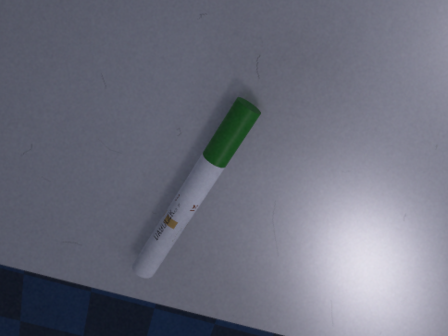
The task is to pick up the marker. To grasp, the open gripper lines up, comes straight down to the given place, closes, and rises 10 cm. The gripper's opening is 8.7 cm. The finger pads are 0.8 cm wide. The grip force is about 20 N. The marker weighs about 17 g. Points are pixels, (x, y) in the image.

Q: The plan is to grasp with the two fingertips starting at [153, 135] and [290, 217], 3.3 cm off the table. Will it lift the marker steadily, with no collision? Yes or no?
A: No
